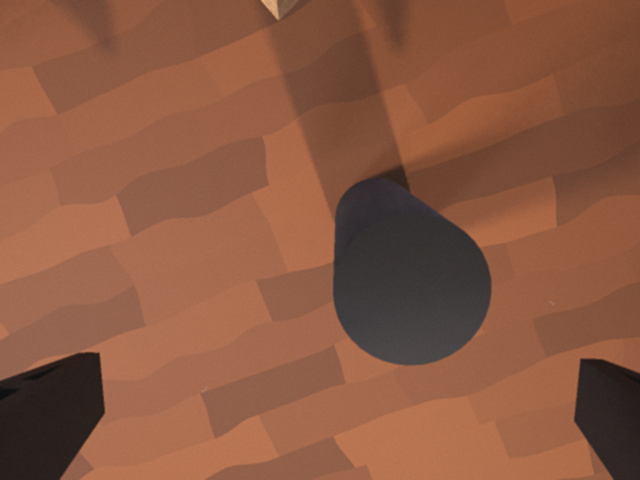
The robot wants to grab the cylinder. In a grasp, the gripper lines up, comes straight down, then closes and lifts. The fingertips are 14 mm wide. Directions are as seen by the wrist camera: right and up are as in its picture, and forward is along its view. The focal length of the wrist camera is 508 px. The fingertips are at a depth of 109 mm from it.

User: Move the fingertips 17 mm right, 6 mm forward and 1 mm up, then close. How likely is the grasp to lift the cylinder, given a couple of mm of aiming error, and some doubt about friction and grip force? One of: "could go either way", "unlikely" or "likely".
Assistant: unlikely
